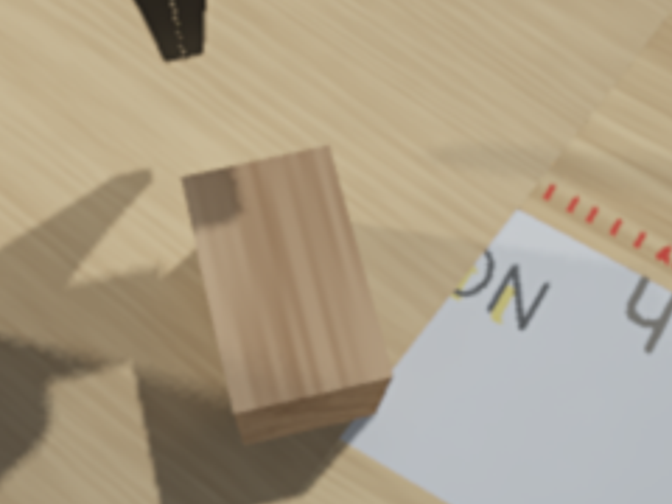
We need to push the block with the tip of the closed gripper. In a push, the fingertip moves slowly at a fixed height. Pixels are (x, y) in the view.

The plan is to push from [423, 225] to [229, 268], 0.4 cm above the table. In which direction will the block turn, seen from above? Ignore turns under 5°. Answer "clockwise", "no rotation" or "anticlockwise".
anticlockwise
